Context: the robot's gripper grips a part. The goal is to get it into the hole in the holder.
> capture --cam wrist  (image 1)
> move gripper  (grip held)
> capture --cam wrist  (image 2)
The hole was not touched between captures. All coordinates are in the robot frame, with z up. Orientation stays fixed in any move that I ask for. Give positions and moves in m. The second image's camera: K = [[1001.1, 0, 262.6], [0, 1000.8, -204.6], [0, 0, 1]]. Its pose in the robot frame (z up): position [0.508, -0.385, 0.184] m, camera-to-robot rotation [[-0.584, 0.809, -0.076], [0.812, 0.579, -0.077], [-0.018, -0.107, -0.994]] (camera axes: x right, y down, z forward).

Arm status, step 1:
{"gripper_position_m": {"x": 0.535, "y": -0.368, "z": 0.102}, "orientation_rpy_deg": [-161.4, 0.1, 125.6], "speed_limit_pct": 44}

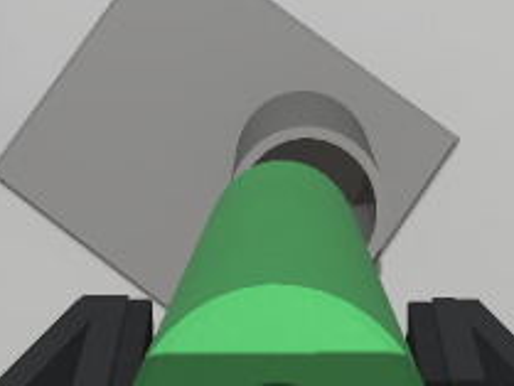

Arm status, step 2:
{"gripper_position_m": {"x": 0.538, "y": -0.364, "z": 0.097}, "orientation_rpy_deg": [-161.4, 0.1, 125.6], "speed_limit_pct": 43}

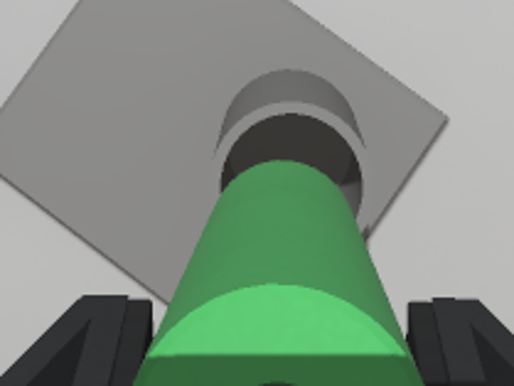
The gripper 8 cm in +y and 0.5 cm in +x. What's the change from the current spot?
{"x": 0.005, "y": 0.080, "z": 0.000}
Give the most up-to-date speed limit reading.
43%
